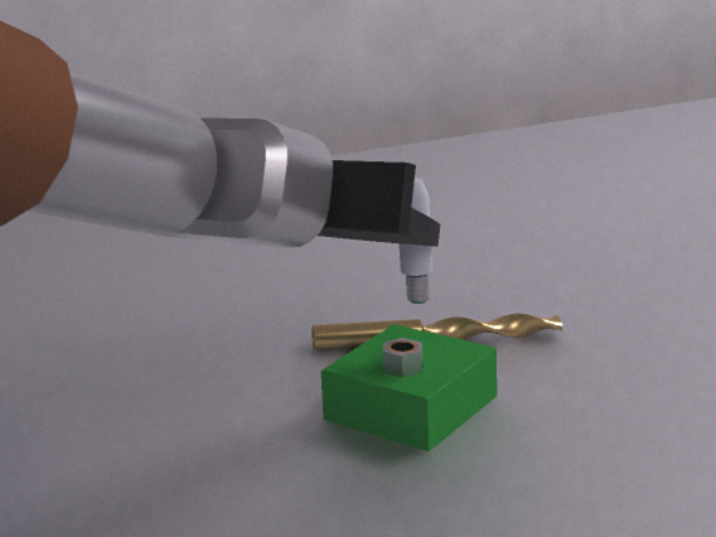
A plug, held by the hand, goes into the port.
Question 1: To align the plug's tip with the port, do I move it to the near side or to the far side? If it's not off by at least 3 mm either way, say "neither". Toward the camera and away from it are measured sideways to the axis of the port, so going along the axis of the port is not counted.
Near side
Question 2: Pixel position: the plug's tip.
x=418, y=301
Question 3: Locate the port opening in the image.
x=402, y=346
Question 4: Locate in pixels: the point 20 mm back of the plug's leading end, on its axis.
x=415, y=257
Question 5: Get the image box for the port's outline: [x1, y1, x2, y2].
[390, 342, 414, 351]
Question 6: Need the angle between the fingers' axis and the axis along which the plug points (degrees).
67
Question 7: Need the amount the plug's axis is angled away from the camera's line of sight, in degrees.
70
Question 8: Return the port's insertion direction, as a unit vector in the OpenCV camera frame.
[0.08, 0.96, 0.27]
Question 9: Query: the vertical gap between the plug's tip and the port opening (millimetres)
15.8
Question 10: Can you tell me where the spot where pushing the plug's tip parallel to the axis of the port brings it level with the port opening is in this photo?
x=419, y=335
